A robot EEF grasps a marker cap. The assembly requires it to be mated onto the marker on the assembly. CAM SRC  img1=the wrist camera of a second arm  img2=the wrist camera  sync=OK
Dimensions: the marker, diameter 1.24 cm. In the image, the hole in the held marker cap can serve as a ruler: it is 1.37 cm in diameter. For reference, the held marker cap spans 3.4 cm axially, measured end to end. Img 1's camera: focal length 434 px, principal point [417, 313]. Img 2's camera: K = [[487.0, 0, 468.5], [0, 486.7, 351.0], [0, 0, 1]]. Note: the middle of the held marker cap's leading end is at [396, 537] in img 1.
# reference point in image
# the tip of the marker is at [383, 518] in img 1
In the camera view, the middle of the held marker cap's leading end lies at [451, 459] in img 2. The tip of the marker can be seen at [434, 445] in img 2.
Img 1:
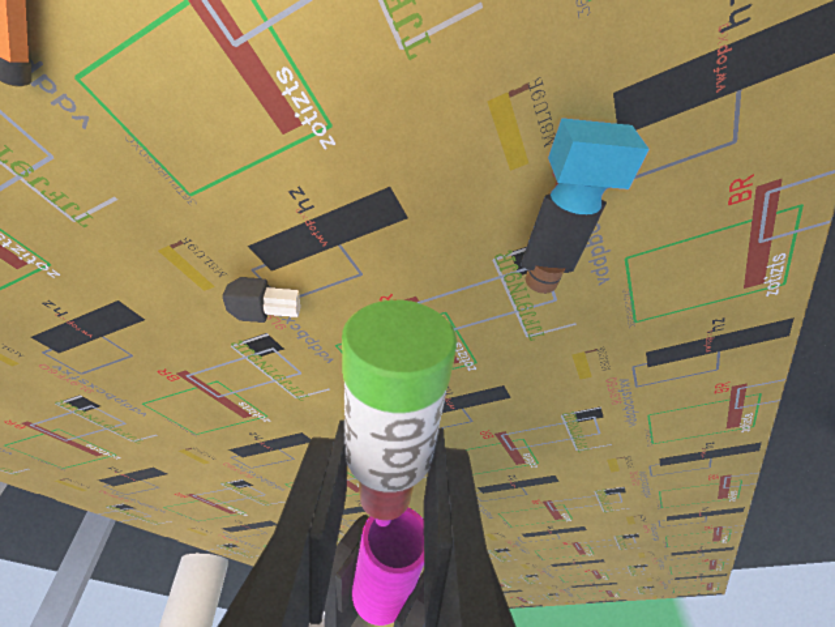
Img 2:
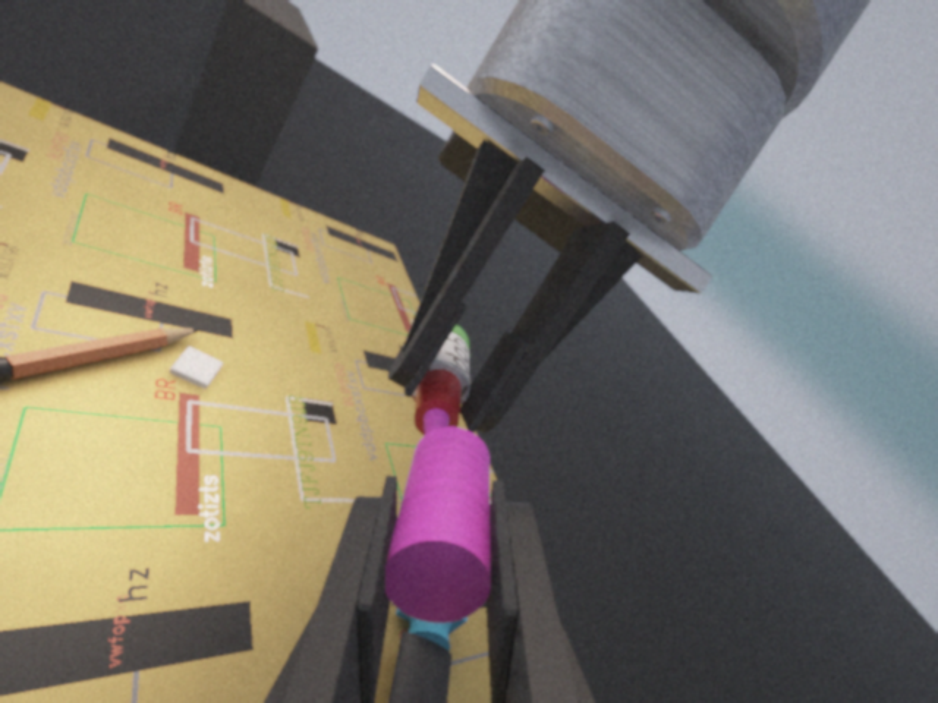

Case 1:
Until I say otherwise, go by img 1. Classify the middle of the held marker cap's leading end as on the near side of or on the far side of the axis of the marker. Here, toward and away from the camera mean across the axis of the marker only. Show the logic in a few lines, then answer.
Img 1: leading end at [396, 537], marker at [383, 518]
Img 2: leading end at [451, 459], marker at [434, 445]
Let g be the gap along the axis, d the offset away from img 1's camera, and s the offset to the right in img 1
s ≈ 3.7 mm
In img 1 it looks 3.8 mm out along the axis: 0.43 g - 0.9 d + 0.03 s = 3.8
In img 2 it looks 2.8 mm out along the axis: 0.57 g + 0.74 d + 0.35 s = 2.8
Solving: g = 4.9 mm, d = -1.8 mm
Answer: Near side
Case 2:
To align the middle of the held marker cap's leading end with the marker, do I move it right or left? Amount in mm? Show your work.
Leading end at [396, 537], marker at [383, 518]
Gap along the axis ≈ 4.9 mm
Pushed straight on, it lands at [398, 527]
Its miss has a component of 15.9 px right
Scale that way ≈ 4.3 px/mm
Offset = 15.9 / 4.3 = 3.7 mm
Answer: 3.7 mm left
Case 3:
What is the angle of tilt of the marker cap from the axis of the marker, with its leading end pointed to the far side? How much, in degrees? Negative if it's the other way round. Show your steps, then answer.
Leading end at [396, 537]
30 mm back along its center line: [382, 586]
If it were straight, that would be at [390, 584]
The difference has a component of 2.3 px to the near side
At about 3.99 px/mm, that's 2.3 / 3.99 = 0.6 mm
Its back end leans asin(0.6 / 30) = 1° that way, so its leading end points to the far side
Answer: 1
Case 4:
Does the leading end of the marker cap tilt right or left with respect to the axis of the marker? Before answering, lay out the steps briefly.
Leading end at [396, 537]
30 mm back along its center line: [382, 586]
If it were straight, that would be at [390, 584]
The difference has a component of 7.1 px left
At about 3.56 px/mm, that's 7.1 / 3.56 = 2.0 mm
Its back end leans asin(2.0 / 30) = 4° that way, so its leading end points right
Answer: Right
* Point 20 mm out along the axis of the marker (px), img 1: [379, 554]
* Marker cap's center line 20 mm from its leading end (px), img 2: [444, 522]
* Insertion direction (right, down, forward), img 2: [-0.01, -0.40, 0.92]
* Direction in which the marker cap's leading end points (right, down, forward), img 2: [0.03, -0.35, 0.94]
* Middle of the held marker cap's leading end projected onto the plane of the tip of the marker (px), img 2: [452, 446]
